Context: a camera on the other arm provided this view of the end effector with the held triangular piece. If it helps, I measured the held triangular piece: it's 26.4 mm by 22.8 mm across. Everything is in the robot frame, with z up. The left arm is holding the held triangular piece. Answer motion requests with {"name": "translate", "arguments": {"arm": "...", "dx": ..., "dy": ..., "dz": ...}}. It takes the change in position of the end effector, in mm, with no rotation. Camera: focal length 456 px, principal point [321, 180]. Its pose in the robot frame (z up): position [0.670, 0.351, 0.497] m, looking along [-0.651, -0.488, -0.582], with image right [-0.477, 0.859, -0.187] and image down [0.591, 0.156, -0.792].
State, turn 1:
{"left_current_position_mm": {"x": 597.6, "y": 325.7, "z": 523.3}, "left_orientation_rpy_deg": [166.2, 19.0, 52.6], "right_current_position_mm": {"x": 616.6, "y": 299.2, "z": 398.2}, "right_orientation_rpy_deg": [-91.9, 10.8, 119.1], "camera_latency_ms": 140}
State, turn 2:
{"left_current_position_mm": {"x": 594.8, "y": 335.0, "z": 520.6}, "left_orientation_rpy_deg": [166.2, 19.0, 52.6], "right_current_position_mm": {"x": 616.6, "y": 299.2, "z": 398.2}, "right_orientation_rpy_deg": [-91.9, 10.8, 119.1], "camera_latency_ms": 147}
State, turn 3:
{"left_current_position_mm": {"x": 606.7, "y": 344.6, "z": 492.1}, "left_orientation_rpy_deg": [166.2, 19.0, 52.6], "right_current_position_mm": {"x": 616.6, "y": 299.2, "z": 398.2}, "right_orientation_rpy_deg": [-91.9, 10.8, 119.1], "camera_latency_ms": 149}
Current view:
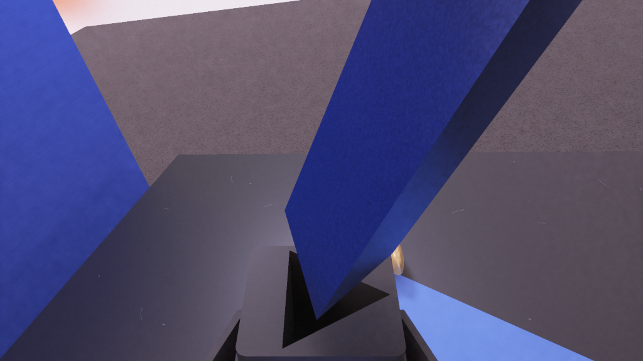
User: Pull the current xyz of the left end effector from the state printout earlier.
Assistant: {"x": 606.7, "y": 344.6, "z": 492.1}
